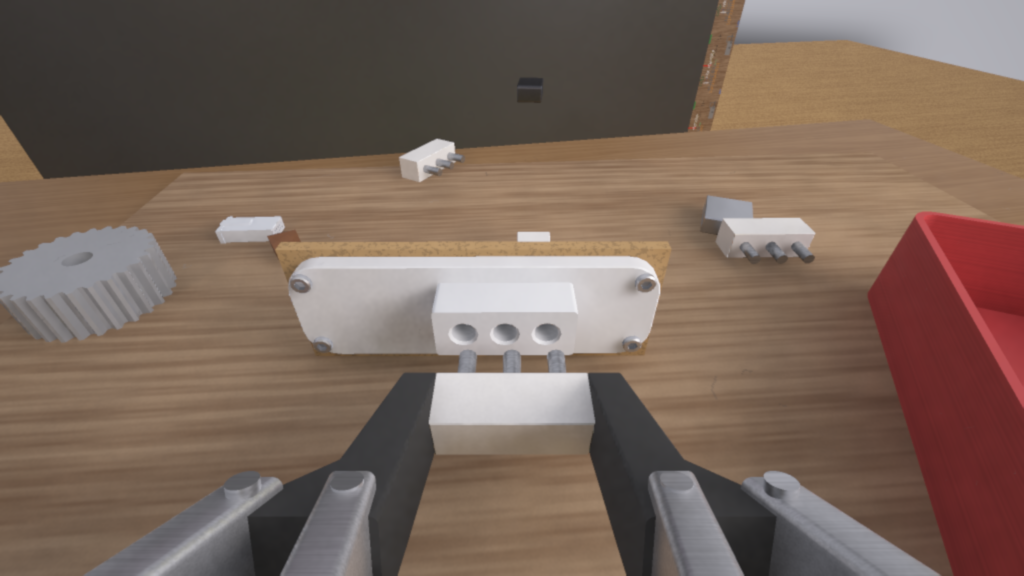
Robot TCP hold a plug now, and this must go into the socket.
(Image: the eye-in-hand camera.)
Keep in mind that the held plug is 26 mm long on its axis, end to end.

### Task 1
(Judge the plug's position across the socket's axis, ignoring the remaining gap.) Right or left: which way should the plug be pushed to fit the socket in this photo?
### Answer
It should be pushed to the left.
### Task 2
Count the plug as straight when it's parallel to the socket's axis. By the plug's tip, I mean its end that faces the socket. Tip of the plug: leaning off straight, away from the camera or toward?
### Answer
Toward
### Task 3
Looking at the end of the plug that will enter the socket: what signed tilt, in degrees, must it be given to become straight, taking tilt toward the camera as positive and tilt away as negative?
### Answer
-2.4°
